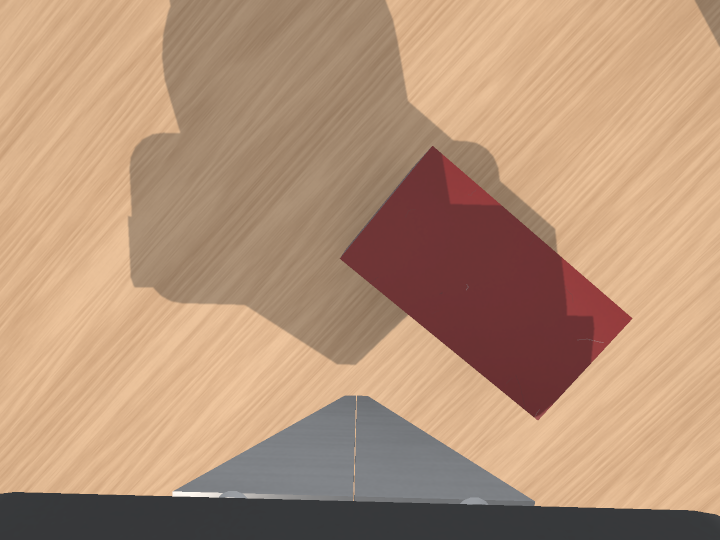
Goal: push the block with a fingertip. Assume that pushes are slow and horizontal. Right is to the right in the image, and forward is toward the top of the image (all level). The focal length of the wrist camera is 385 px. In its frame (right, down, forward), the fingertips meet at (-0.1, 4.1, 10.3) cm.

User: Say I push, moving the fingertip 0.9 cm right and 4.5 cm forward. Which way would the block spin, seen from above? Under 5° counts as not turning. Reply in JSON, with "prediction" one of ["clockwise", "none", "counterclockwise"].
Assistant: {"prediction": "clockwise"}

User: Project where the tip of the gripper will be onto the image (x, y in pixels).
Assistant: (391, 252)

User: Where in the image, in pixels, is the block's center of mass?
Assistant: (468, 279)

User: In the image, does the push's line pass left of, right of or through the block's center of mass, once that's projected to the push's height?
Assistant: Left of it

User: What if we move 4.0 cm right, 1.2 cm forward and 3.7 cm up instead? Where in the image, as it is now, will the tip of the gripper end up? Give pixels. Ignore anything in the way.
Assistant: (589, 464)

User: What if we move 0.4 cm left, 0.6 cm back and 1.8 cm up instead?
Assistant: (335, 490)

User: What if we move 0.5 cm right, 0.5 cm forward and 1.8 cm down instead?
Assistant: (373, 375)
